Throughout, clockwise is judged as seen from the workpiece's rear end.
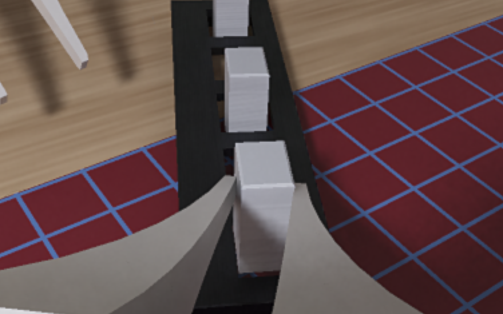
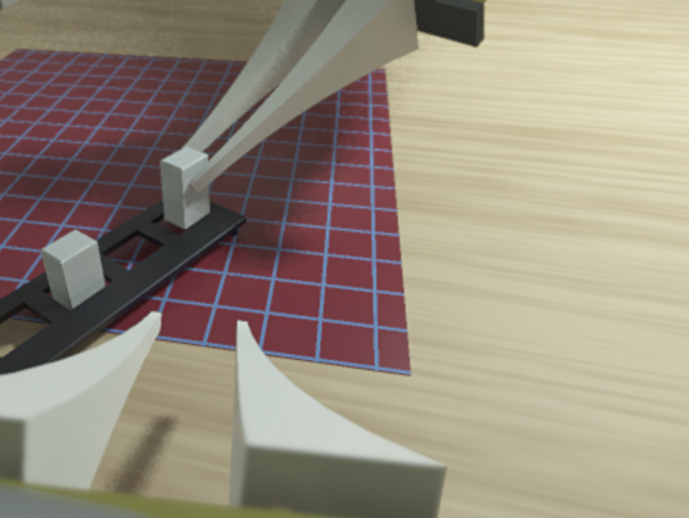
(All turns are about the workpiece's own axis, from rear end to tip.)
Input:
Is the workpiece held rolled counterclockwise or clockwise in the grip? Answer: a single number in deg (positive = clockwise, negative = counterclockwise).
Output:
-13
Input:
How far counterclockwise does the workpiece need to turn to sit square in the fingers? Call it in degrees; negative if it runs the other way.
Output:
-13
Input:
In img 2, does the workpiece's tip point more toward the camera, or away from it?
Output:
away
